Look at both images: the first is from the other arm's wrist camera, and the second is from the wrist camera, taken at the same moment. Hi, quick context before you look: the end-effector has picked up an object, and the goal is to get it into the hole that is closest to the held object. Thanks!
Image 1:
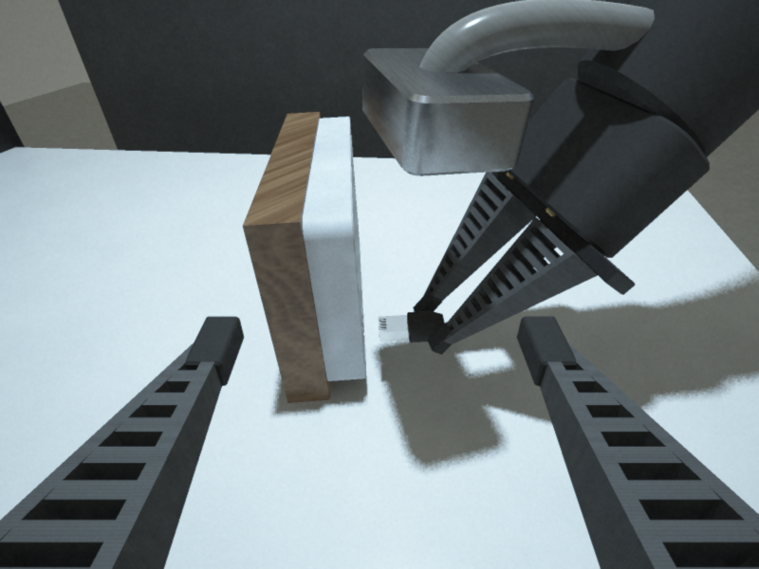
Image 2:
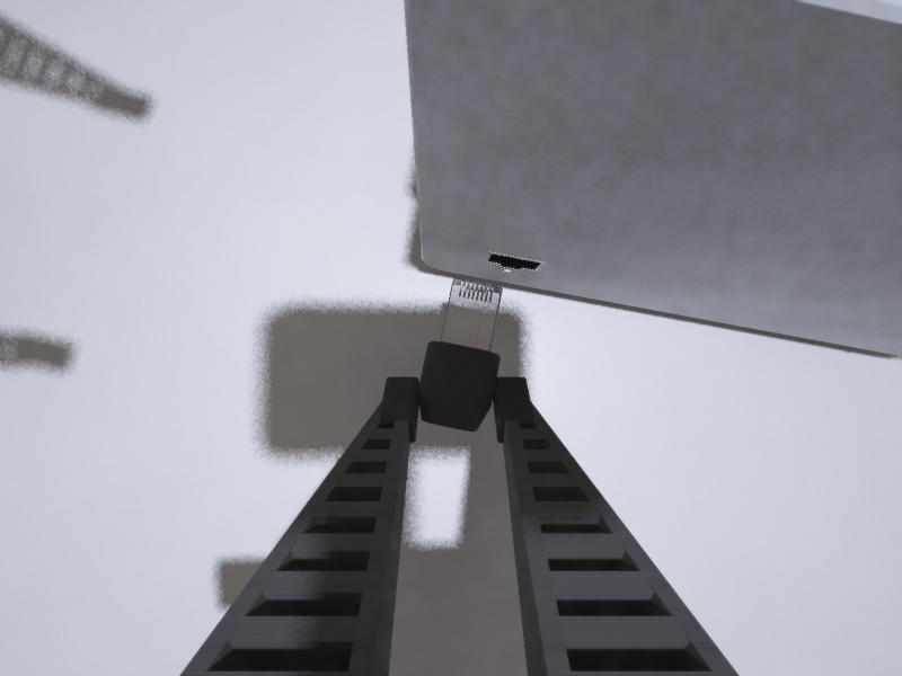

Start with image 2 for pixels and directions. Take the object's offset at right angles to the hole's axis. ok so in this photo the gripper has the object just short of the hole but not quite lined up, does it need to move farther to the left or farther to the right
farther to the right
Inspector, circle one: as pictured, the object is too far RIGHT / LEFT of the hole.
Left
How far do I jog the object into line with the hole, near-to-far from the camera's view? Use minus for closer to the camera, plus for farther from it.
+3.0 mm
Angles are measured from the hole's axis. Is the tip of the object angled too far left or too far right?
Too far right
